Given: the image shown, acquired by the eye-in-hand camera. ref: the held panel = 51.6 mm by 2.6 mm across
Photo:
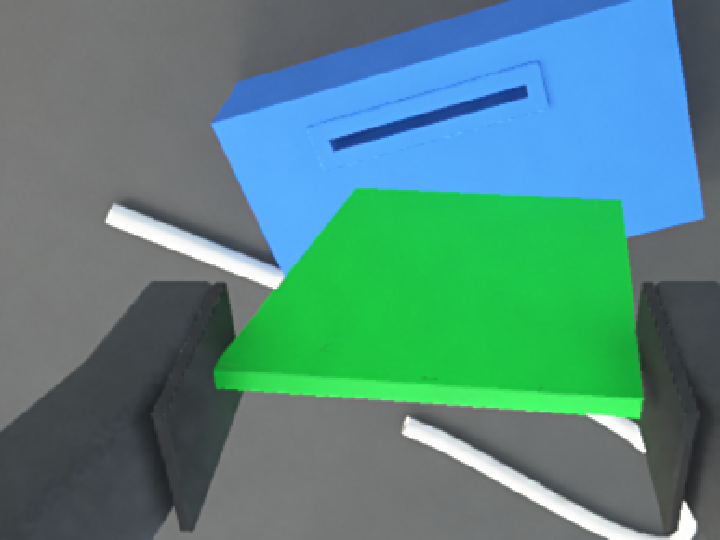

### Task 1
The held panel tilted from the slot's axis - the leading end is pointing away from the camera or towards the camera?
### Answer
away

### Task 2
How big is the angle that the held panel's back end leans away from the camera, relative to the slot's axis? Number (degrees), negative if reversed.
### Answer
-8

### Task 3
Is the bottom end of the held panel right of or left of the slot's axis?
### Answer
right

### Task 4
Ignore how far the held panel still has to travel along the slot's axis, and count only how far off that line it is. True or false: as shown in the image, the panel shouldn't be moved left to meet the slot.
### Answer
False

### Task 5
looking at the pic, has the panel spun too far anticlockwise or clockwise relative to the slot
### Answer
clockwise

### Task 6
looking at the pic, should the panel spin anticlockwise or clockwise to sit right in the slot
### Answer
anticlockwise

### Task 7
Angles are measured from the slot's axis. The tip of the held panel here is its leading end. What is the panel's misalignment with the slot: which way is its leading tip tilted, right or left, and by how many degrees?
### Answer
Right, 8 degrees

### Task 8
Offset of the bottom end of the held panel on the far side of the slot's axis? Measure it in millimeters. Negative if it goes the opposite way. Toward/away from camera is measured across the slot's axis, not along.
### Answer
-7

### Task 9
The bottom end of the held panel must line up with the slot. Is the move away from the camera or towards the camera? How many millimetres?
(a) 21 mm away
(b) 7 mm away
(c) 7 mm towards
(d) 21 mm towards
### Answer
b

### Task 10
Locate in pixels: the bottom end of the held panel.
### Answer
[486, 199]

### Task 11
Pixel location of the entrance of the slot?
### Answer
[427, 118]

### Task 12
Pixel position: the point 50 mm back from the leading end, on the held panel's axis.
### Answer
[450, 307]

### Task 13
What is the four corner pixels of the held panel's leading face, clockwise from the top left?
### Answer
[356, 187], [622, 199], [620, 212], [356, 200]

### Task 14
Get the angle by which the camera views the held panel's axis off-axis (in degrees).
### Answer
19°

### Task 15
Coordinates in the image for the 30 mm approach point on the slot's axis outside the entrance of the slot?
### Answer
[422, 167]

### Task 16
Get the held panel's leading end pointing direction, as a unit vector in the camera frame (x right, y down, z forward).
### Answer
[0.12, -0.45, 0.89]

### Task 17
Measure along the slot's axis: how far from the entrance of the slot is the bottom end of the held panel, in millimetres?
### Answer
60 mm

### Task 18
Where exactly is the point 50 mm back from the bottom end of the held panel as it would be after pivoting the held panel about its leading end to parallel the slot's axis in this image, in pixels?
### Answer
[493, 351]

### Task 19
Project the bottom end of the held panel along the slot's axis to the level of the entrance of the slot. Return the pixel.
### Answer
[481, 92]
